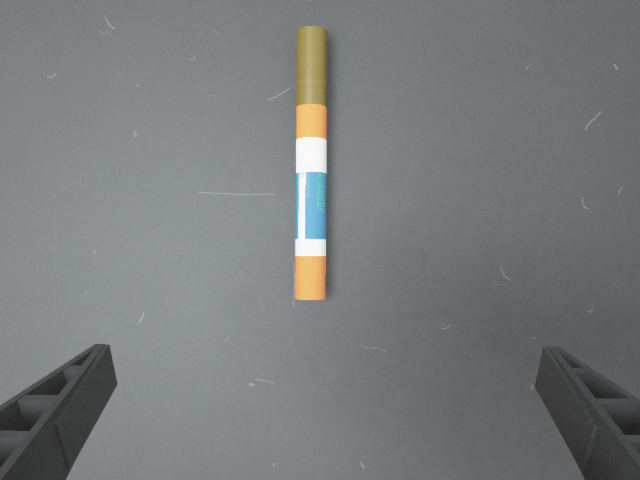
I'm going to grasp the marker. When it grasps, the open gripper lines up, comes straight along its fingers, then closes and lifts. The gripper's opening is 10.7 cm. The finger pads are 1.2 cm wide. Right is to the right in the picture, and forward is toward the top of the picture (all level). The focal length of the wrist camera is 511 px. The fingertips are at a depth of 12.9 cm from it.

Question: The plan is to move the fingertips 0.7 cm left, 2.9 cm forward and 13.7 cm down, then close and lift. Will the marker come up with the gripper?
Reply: Yes

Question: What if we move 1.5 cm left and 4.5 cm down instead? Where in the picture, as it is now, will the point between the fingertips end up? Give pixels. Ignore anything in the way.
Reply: [281, 334]

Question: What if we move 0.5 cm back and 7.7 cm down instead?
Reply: [325, 332]
